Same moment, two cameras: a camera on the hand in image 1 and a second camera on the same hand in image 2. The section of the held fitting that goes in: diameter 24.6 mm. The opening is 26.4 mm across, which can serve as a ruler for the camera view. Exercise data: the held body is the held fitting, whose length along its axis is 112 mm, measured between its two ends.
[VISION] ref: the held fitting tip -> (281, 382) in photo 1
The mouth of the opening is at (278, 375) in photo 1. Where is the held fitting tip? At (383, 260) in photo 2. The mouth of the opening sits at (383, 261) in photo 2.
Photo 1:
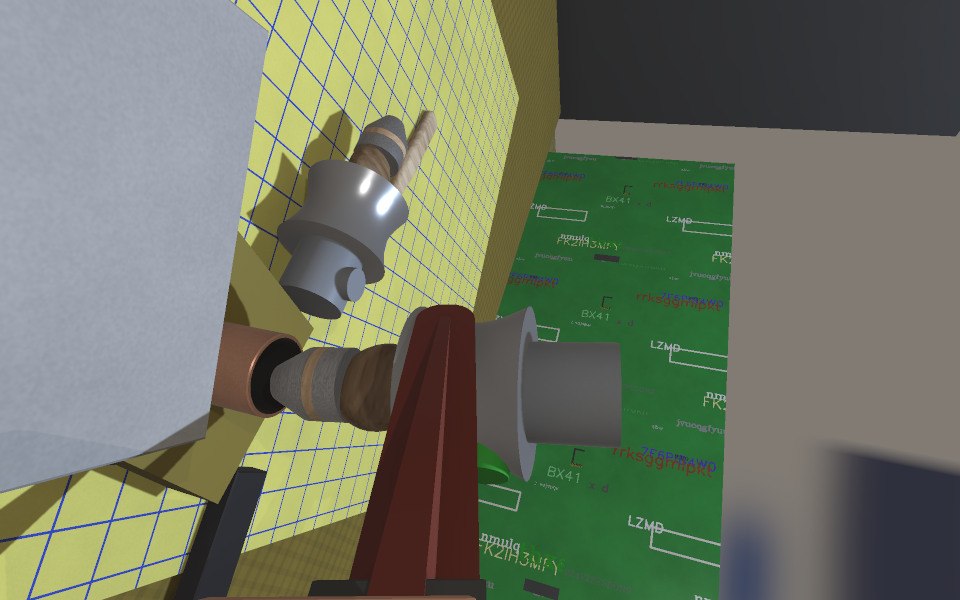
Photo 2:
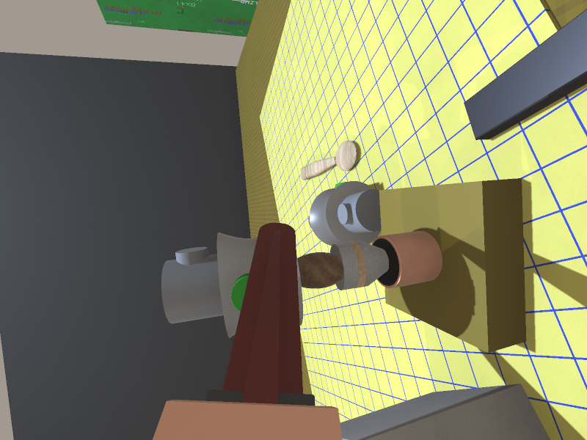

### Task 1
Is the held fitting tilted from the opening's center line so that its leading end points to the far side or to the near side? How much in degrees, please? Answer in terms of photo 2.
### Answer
9° to the near side

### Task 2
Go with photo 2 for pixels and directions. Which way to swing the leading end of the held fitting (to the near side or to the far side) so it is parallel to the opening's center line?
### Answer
Far side

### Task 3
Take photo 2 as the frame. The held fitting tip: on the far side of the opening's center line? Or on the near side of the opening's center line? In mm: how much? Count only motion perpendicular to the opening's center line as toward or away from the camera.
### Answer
2 mm to the near side

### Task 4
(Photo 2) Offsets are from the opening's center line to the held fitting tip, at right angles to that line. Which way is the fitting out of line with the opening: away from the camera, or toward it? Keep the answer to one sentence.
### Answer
It is out of line toward the camera.
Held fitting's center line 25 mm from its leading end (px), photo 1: (347, 384)
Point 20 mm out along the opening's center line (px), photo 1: (328, 387)
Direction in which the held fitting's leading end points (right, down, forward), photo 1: [-0.97, 0.00, 0.22]
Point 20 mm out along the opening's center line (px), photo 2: (351, 267)
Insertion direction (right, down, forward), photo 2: [0.94, -0.09, 0.32]
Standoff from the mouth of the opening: 1 mm
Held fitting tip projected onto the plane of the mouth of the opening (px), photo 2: (385, 259)
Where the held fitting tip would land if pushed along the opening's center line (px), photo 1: (278, 381)

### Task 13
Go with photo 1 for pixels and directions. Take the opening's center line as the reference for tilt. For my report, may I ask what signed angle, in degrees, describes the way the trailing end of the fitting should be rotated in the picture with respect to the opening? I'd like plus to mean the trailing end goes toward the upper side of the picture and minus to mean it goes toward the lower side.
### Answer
-9°

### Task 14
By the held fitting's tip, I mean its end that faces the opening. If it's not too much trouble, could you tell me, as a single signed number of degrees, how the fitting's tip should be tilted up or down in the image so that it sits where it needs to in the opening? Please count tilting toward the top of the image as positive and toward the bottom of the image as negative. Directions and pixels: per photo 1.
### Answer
+9°
